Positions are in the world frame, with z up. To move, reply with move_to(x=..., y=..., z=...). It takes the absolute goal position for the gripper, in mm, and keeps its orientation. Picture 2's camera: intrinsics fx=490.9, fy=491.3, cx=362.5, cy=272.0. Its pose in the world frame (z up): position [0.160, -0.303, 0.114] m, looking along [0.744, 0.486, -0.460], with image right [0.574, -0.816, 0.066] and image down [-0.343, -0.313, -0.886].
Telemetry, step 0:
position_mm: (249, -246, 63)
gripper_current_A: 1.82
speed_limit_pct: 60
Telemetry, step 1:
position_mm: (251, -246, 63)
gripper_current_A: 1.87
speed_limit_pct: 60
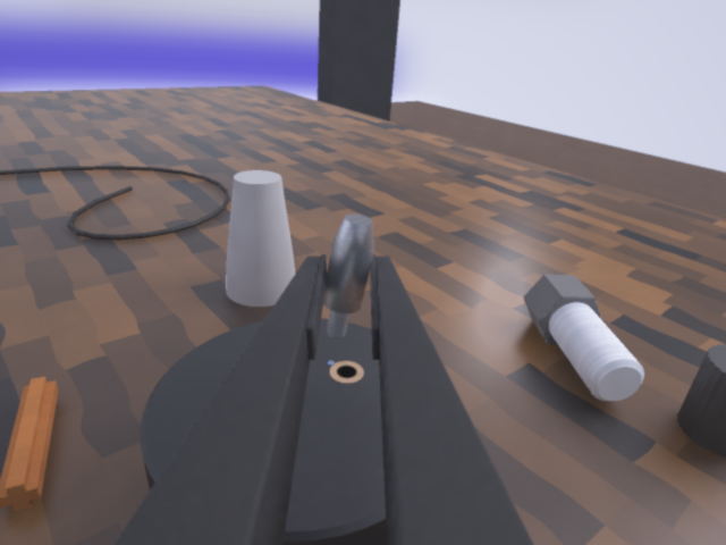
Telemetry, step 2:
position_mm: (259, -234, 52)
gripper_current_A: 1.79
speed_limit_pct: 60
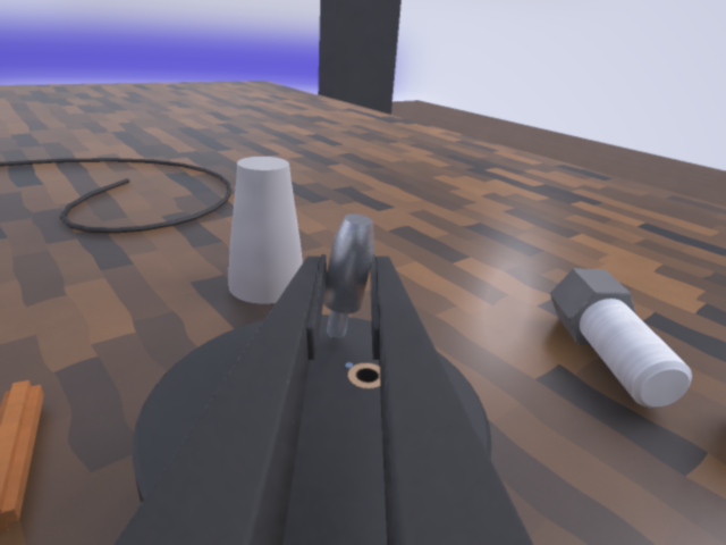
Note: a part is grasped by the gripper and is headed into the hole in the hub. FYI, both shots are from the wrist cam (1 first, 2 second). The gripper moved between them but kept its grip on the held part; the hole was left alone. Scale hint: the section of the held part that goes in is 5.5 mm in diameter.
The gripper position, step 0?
(249, -246, 63)
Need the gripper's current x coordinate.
259 mm
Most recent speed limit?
60%
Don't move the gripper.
move_to(x=259, y=-234, z=52)
